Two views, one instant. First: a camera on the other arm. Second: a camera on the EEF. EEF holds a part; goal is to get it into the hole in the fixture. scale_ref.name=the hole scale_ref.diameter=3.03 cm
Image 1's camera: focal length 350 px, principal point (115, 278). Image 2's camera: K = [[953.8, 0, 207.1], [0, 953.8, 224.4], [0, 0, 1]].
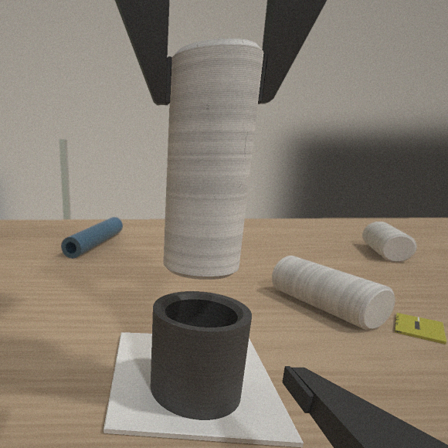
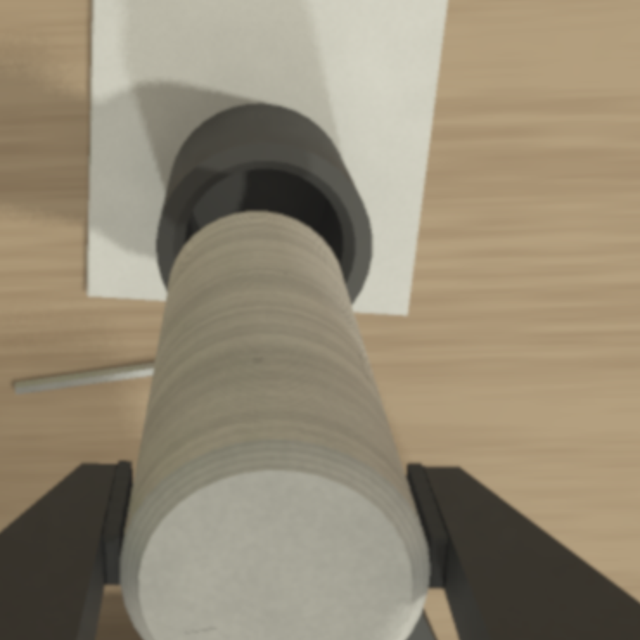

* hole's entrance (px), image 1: (201, 308)
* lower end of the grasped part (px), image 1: (199, 269)
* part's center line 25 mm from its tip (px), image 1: (204, 206)
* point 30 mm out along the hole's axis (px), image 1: (206, 240)
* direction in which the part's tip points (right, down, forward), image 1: [0.01, 0.94, 0.33]
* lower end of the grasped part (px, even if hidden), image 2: (255, 291)
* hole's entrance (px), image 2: (264, 249)
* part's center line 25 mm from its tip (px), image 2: (259, 354)
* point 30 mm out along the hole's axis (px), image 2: (270, 310)
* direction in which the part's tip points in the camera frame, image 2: [0.02, -0.30, 0.95]
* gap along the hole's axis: 18 mm
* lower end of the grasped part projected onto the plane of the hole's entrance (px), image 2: (252, 256)
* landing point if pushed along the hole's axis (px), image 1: (196, 310)

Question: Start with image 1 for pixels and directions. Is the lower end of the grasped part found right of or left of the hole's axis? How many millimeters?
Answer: 2 mm left

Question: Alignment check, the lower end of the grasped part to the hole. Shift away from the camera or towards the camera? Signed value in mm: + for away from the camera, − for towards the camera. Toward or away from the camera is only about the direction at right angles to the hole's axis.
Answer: 2
